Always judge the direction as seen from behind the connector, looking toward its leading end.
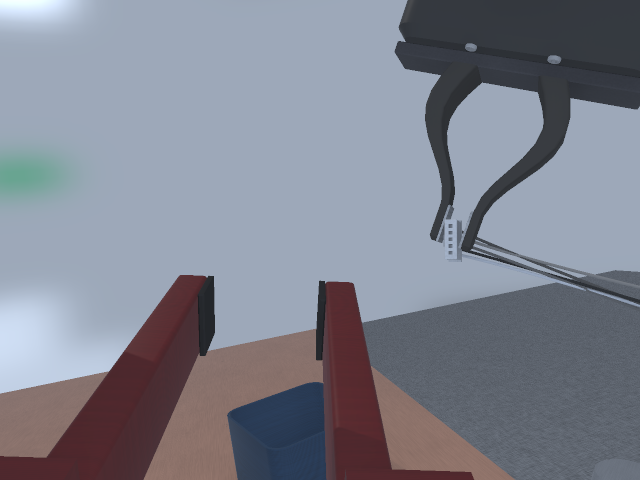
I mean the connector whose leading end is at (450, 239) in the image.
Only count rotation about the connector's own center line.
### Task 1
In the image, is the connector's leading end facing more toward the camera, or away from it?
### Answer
toward
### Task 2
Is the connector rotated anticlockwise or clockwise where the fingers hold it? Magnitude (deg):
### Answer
clockwise, 19°
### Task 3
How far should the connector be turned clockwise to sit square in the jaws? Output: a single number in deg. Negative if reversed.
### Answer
-19
